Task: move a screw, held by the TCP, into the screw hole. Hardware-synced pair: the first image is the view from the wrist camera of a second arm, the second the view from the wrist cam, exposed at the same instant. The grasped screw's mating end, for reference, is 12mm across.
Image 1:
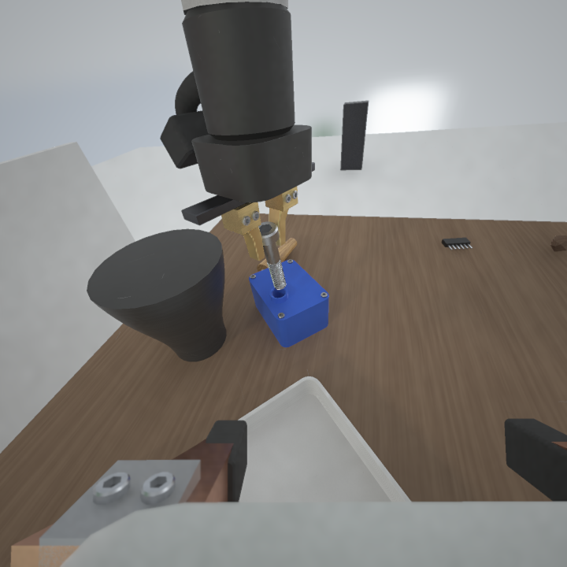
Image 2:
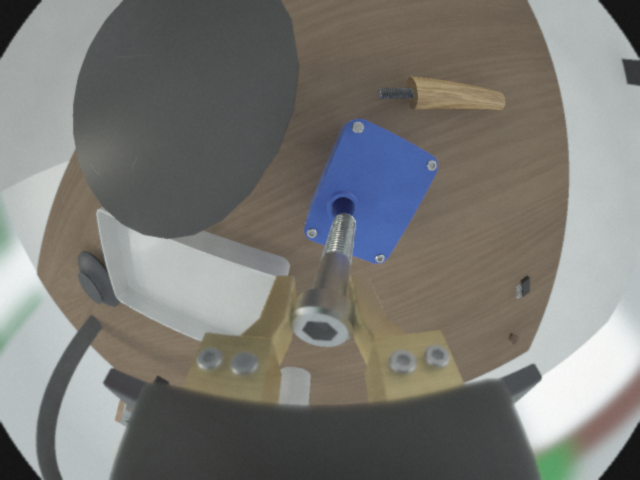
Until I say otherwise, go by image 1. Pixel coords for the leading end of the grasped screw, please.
[280, 285]
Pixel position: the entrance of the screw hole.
[278, 292]
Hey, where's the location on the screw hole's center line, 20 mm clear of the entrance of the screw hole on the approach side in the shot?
[276, 276]
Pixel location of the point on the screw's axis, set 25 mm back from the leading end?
[275, 267]
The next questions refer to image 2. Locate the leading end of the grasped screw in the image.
[344, 223]
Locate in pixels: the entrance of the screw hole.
[343, 209]
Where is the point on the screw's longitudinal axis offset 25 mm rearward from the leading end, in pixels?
[338, 250]
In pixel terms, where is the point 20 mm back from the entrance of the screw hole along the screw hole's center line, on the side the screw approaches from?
[345, 224]
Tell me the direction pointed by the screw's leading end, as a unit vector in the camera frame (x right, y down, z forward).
[0.19, -0.52, 0.83]
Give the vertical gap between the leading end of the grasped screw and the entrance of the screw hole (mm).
11
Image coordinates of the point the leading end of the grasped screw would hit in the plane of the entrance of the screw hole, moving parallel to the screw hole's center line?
[343, 215]
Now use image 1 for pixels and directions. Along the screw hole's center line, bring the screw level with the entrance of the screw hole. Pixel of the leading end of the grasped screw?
[281, 293]
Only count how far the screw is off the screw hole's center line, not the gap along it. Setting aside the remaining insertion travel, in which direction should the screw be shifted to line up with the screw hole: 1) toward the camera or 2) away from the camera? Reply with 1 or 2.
2
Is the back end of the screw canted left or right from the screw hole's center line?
left
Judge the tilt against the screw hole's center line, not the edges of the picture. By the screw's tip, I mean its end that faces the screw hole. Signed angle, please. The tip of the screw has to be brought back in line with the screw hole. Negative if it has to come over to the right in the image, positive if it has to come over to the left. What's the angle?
4°
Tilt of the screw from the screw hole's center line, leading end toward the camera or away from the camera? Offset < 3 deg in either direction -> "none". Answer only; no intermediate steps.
away
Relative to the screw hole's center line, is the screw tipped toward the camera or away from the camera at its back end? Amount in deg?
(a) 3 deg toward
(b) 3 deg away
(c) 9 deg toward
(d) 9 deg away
c
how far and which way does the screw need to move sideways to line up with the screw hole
3 mm left
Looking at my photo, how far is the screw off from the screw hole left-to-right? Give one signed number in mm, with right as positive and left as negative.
+3 mm
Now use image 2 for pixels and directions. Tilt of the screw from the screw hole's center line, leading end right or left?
right
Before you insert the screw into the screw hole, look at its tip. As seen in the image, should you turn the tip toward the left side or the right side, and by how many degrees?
The left side, 9 degrees
